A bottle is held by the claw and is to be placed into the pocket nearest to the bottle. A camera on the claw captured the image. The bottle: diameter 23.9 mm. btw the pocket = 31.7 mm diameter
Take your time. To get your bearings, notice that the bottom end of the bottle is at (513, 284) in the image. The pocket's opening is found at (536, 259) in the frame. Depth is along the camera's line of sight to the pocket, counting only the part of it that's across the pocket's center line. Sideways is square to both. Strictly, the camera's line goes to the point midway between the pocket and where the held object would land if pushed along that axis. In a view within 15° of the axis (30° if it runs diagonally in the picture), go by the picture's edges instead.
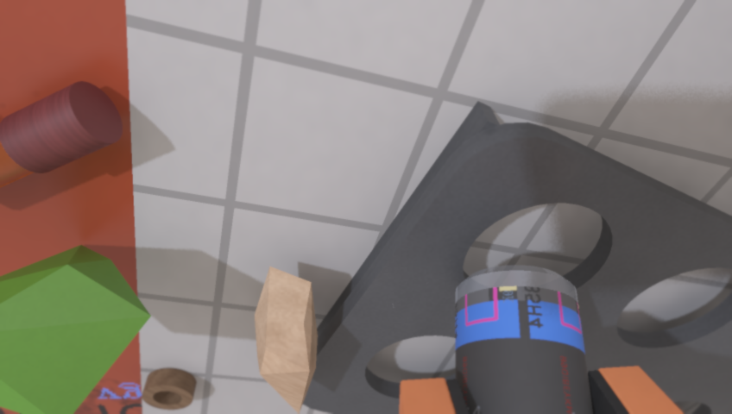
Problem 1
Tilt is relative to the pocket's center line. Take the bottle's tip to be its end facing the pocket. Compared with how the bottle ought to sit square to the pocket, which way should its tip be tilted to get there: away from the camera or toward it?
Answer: Away from the camera
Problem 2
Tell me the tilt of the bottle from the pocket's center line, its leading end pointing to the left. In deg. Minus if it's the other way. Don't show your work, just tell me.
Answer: -16
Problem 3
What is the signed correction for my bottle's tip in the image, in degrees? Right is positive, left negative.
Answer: -16°
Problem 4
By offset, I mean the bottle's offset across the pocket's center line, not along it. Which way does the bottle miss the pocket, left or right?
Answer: left
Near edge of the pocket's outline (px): (518, 211)
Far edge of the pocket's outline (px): (551, 300)
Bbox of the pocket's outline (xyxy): [463, 203, 611, 306]
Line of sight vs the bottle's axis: 68 degrees
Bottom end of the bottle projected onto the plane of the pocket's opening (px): (506, 267)
